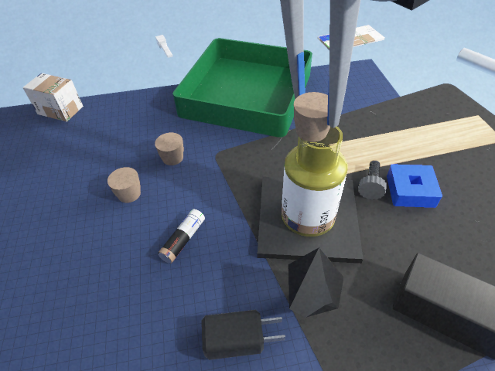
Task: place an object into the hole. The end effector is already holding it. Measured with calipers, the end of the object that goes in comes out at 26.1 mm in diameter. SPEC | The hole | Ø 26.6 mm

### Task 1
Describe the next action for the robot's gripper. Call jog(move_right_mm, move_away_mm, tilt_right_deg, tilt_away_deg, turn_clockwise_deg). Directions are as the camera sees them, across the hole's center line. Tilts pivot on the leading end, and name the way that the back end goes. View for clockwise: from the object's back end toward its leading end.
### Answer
jog(6.4, -0.3, 0, 0, 0)

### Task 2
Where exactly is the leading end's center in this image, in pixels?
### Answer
(311, 131)

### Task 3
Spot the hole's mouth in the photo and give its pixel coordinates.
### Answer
(320, 134)

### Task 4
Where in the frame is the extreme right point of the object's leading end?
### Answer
(327, 133)

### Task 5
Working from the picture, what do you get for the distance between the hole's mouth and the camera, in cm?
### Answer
27.4 cm

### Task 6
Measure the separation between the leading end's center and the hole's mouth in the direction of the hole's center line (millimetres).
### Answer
1 mm

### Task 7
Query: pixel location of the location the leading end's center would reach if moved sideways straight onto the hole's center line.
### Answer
(320, 132)

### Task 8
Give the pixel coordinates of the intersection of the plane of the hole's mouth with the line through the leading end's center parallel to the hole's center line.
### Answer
(311, 132)
